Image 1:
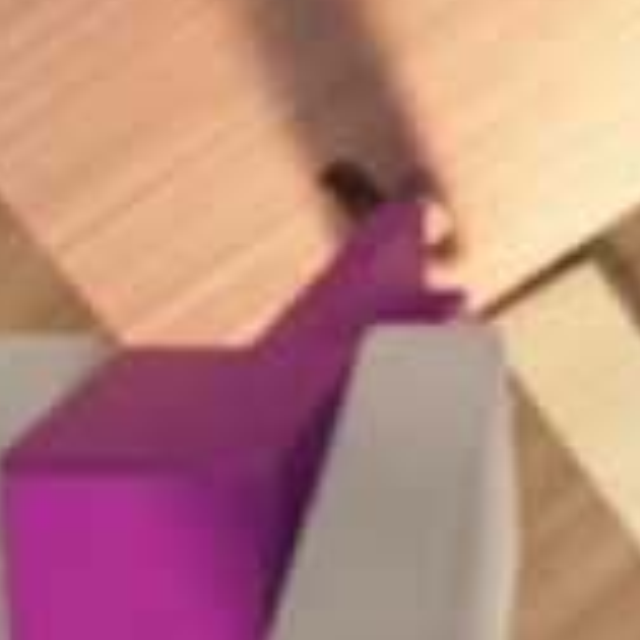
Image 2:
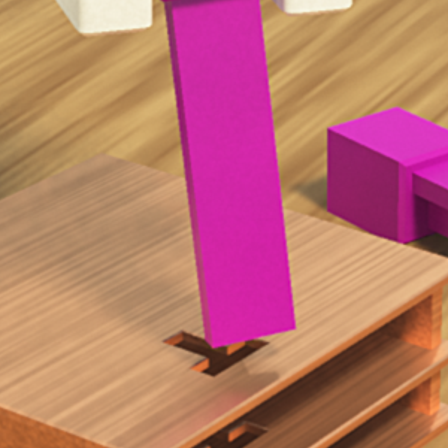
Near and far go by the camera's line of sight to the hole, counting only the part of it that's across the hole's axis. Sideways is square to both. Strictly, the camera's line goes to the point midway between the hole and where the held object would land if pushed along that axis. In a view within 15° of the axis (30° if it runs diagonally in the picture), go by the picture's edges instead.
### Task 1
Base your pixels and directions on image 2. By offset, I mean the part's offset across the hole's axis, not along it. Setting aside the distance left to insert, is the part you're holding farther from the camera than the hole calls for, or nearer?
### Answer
Nearer
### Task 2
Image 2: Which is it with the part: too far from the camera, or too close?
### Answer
Too close to the camera, 2.3 mm.
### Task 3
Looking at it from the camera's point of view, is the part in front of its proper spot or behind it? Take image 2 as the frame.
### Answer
front
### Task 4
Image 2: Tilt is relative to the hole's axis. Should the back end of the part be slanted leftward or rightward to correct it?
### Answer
It should be slanted rightward.
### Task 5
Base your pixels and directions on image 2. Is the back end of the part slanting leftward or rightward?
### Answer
It slants leftward.
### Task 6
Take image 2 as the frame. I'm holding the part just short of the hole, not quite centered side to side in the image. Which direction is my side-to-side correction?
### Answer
Leftward.
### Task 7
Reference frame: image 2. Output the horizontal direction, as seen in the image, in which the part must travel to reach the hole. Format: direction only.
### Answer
left
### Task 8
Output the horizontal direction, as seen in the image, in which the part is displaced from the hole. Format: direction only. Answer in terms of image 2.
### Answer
right
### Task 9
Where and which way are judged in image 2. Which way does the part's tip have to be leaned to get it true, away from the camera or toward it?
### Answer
Away
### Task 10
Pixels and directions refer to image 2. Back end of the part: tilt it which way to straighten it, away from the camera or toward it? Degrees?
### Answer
Toward the camera, 8°
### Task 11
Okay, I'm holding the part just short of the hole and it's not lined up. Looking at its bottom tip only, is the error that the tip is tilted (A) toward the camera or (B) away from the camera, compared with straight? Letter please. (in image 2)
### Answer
A
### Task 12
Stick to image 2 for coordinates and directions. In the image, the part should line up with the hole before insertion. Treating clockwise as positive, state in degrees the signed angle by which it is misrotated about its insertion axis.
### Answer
+34°
